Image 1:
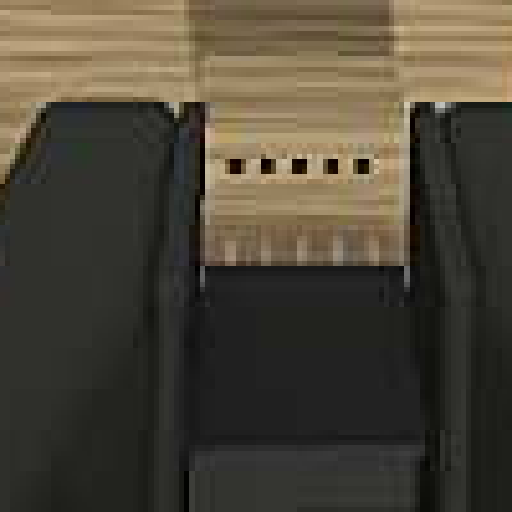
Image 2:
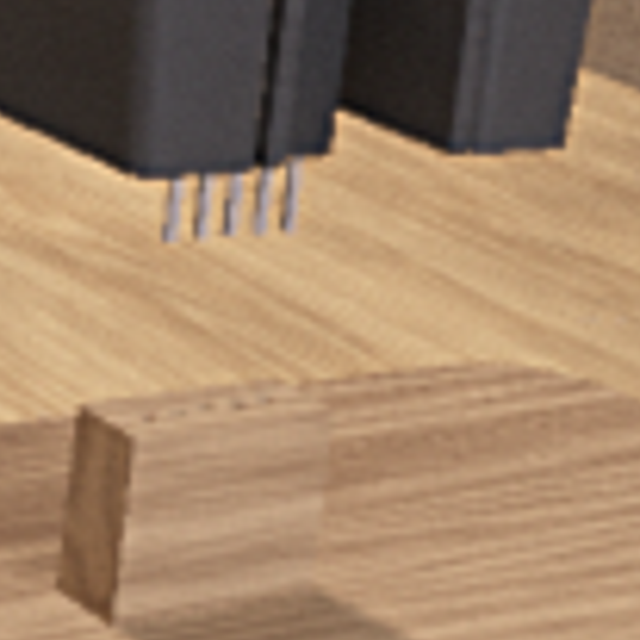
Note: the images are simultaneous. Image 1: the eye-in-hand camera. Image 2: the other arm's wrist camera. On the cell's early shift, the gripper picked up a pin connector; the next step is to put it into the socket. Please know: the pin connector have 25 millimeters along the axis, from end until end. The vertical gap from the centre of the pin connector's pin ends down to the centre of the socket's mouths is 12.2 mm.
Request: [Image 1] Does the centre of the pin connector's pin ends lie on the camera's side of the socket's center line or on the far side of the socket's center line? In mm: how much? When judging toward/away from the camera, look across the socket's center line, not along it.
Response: camera's side, 0.2 mm
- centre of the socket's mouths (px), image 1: (299, 166)
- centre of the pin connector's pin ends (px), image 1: (301, 244)
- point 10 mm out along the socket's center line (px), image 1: (301, 231)
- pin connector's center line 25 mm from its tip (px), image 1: (306, 480)
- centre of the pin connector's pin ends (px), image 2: (228, 235)
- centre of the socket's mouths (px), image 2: (207, 406)
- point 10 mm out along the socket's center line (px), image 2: (223, 266)
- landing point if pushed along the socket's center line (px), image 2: (208, 407)
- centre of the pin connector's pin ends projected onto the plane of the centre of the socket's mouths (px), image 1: (299, 164)

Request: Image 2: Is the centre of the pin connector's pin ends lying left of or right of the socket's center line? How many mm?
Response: right, 0.1 mm

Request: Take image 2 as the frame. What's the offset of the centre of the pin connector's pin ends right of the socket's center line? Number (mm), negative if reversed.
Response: 0.1

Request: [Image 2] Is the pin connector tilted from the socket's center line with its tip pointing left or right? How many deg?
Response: 0 degrees
